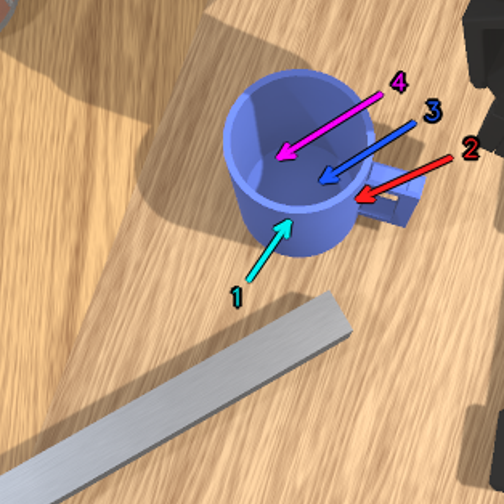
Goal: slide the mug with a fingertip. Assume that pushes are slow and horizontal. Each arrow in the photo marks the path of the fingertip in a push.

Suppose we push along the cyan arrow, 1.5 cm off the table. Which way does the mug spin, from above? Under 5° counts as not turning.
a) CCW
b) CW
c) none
c

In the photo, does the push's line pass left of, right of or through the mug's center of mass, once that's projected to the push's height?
Through it

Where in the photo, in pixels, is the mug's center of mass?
(310, 179)

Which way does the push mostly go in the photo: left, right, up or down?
up

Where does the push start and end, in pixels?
From (248, 279) to (288, 222)
